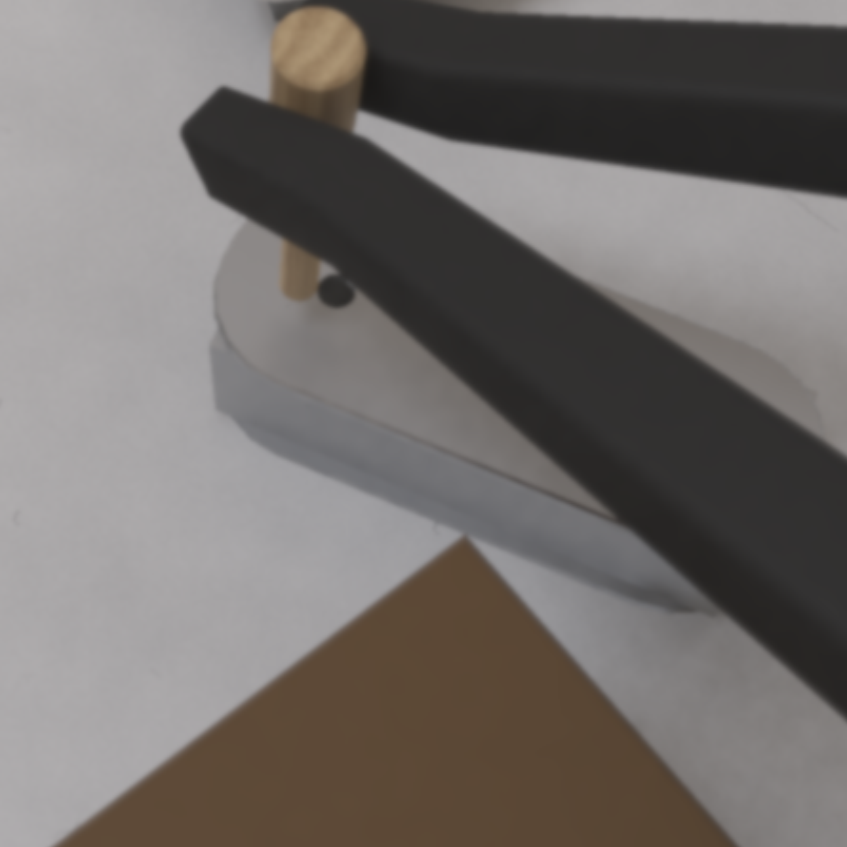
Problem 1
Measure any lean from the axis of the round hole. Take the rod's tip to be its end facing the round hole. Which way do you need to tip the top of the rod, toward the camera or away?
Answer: away
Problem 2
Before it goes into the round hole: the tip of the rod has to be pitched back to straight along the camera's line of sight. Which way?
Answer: Toward the lens
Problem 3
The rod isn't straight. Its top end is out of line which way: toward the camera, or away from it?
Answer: toward
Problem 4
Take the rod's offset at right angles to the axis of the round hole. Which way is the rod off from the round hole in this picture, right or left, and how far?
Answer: Left, 4.7 mm
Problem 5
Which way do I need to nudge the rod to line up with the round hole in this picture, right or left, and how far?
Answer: Right, 4.7 mm
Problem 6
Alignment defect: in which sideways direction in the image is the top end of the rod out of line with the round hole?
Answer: Right
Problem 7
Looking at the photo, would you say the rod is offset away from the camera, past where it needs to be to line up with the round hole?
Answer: No
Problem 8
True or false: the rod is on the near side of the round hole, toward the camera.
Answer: True
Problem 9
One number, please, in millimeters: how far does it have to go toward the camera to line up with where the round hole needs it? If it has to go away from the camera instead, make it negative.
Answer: -3.7 mm
